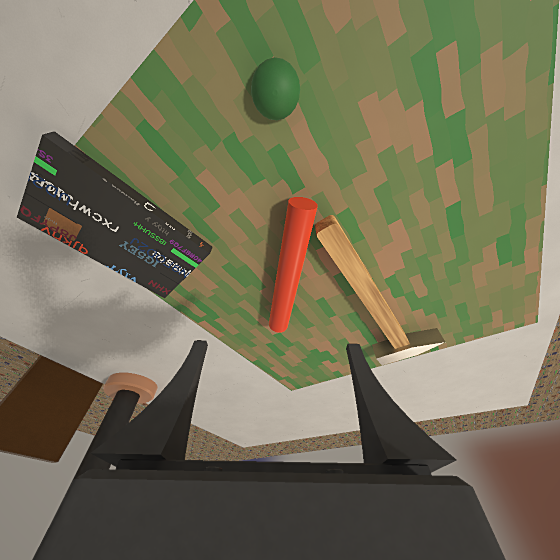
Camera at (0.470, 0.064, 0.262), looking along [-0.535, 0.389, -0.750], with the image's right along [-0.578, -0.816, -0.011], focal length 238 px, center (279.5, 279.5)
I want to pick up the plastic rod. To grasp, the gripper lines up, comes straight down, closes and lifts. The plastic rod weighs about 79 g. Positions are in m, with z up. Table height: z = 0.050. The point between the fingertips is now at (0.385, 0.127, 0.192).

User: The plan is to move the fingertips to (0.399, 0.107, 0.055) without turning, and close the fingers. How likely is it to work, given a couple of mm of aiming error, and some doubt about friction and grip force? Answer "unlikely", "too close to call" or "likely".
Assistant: unlikely

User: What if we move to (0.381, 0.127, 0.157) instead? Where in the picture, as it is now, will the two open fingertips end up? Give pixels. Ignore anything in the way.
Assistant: (224, 298) and (338, 300)

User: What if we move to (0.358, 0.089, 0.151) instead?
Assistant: (296, 288) and (408, 290)

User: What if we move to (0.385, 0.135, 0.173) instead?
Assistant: (205, 319) and (327, 322)

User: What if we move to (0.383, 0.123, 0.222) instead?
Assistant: (200, 403) and (373, 407)
